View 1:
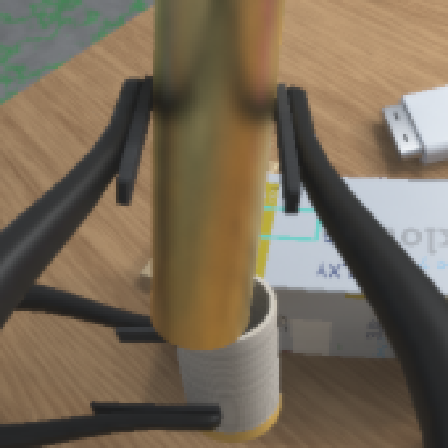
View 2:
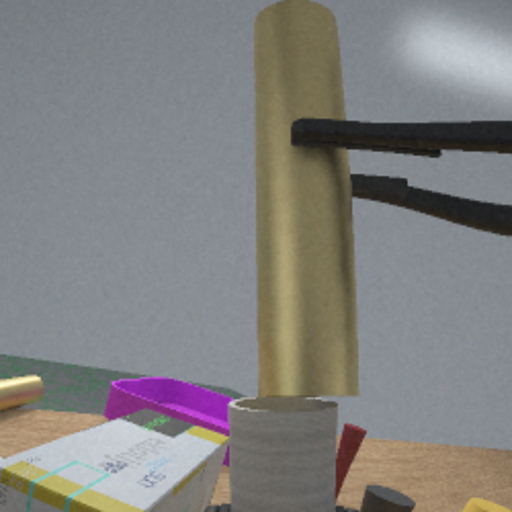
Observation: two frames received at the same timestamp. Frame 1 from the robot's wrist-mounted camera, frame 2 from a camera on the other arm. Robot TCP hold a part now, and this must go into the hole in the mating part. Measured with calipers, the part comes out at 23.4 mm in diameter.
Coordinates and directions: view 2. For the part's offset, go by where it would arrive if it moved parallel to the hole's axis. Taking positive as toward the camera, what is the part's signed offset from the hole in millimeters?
+4.3 mm
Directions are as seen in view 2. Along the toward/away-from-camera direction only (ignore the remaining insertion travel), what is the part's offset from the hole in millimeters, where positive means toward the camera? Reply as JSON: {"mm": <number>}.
{"mm": 4.3}
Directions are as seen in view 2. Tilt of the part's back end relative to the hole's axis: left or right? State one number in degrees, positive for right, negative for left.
-1
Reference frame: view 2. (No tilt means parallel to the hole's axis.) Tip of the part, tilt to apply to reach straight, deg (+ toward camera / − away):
-8°
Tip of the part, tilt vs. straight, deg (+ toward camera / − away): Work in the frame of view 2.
8°
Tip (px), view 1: (200, 314)
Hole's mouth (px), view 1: (222, 304)
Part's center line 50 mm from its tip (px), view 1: (211, 142)
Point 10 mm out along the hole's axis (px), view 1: (218, 276)
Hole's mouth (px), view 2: (283, 403)
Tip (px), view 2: (308, 396)
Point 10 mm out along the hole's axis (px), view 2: (283, 362)
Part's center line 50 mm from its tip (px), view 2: (303, 193)
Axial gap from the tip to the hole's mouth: 0.23 cm
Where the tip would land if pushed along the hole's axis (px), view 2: (308, 406)
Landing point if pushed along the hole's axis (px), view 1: (201, 320)
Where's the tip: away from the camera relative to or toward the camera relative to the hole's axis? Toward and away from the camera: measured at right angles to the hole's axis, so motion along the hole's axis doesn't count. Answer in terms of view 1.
Toward
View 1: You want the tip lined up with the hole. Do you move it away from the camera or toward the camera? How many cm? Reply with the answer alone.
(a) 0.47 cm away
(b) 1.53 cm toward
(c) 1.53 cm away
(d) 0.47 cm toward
a
